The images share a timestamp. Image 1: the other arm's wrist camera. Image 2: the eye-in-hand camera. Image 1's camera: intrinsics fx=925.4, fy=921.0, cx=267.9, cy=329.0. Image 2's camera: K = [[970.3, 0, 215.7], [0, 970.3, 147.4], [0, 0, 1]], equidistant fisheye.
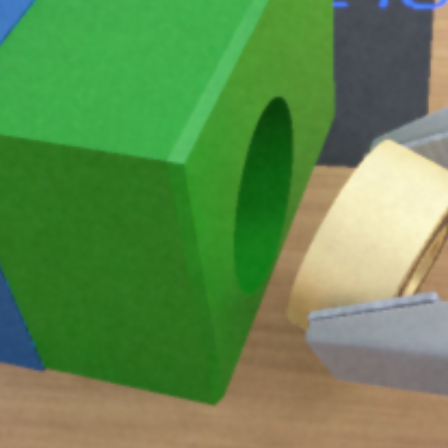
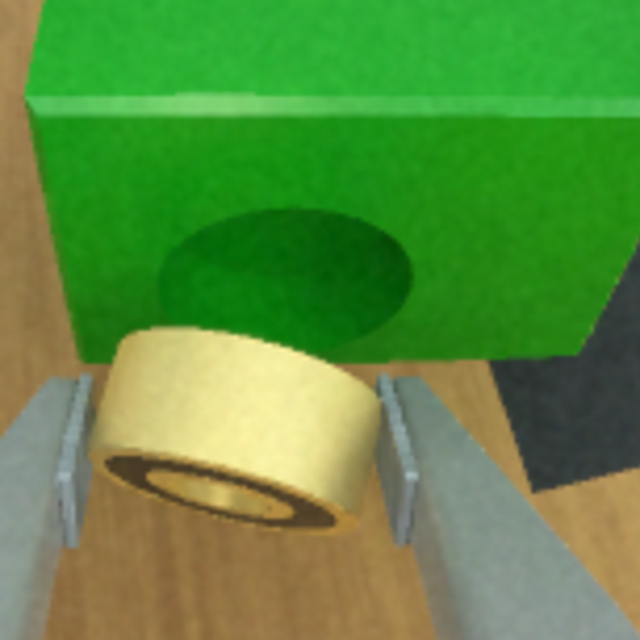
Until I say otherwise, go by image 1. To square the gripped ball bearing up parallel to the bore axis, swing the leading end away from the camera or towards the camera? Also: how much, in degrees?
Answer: 2.0 degrees towards
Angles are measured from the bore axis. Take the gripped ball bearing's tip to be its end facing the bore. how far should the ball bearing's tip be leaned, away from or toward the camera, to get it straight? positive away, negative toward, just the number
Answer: -2.0°
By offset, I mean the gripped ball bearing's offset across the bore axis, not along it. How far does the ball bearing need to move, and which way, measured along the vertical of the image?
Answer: 5 mm toward the top
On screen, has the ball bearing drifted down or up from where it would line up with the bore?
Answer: Down
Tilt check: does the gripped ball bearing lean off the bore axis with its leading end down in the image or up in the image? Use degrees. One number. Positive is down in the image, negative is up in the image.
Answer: -18.8
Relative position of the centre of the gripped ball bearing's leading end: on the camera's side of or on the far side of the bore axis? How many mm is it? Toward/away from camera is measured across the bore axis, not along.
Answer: 5 mm to the camera's side
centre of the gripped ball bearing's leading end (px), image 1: [341, 232]
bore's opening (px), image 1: [265, 198]
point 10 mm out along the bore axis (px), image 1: [308, 205]
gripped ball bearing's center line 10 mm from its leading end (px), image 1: [381, 254]
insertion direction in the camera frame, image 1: [-0.96, -0.19, 0.22]
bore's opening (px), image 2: [285, 290]
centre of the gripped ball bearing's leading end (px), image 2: [249, 385]
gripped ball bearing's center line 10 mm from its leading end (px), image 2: [234, 442]
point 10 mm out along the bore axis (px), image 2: [287, 338]
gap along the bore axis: 19 mm
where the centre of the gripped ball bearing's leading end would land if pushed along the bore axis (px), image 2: [247, 290]
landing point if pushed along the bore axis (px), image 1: [257, 218]
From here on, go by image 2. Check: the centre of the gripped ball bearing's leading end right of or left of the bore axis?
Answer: left
